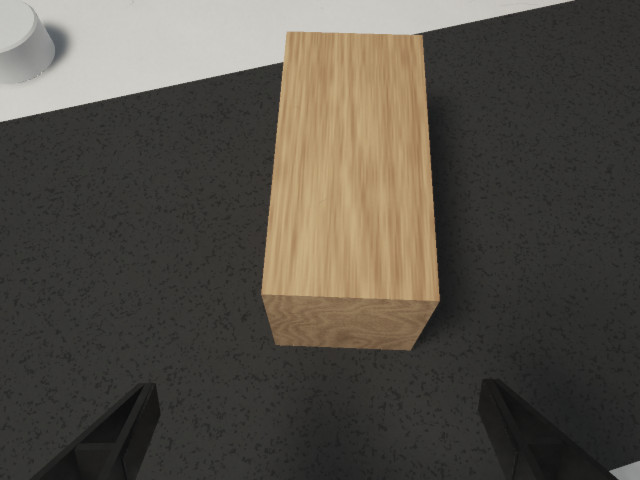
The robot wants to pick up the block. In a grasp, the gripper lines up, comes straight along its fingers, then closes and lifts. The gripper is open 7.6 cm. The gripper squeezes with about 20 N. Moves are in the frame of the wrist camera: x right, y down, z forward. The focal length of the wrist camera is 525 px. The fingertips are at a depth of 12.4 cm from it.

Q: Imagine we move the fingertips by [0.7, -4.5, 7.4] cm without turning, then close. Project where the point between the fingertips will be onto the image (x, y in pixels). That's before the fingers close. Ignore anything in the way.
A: [337, 219]

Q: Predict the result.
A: It's held firmly, and lifts cleanly.
